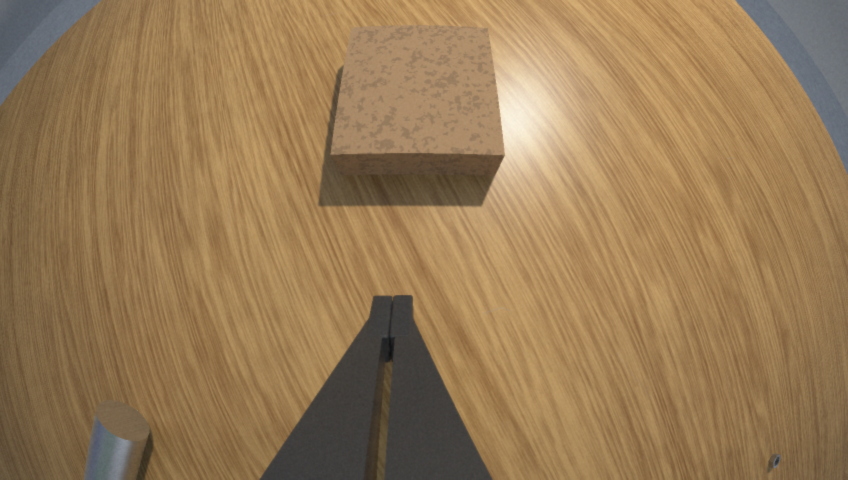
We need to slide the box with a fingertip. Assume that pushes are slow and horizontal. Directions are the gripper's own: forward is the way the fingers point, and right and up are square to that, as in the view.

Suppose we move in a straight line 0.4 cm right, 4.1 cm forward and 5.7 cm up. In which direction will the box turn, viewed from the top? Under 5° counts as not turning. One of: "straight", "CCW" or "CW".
straight

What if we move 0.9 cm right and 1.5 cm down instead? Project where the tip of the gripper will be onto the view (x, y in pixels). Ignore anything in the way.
[416, 337]

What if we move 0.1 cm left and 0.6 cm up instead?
[389, 295]
